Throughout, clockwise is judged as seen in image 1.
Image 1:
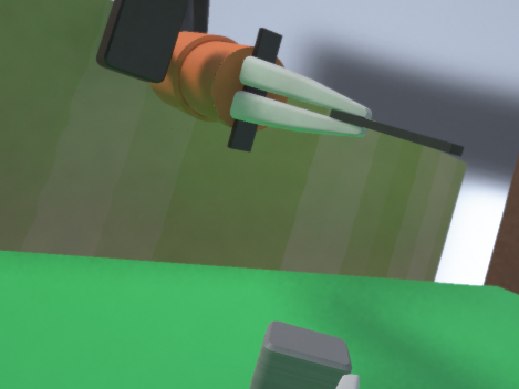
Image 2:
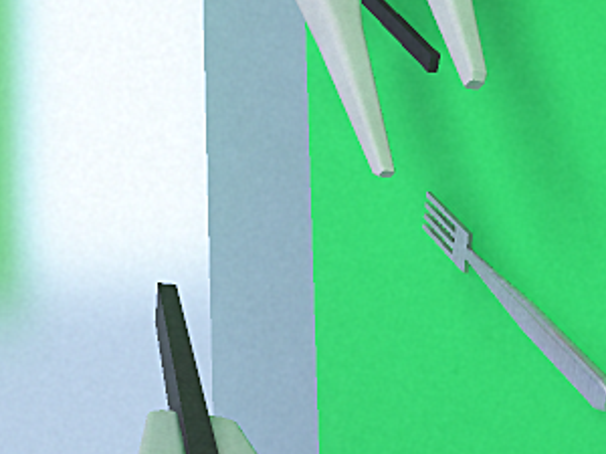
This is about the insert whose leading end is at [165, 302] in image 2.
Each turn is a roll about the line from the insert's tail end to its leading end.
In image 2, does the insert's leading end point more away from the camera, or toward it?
Away
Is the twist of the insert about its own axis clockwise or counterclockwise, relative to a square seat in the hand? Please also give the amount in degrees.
0 degrees
